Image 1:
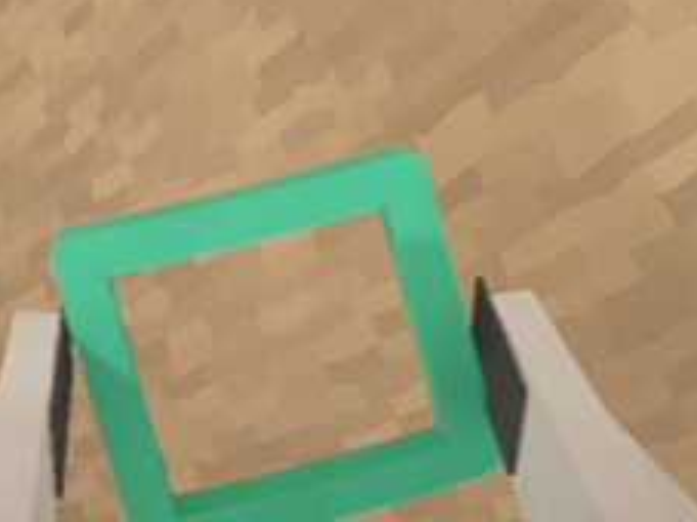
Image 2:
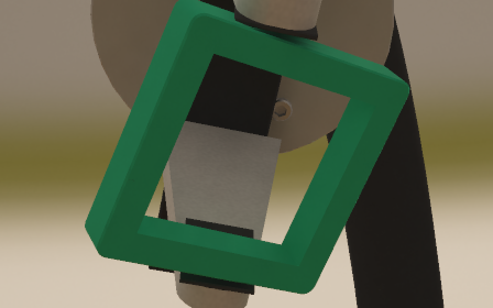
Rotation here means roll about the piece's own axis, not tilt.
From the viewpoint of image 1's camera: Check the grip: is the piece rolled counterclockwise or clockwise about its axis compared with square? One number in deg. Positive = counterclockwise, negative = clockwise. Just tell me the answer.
+13

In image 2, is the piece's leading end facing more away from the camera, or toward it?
toward

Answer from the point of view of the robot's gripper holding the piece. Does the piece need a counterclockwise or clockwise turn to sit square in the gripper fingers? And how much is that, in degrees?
13 degrees clockwise
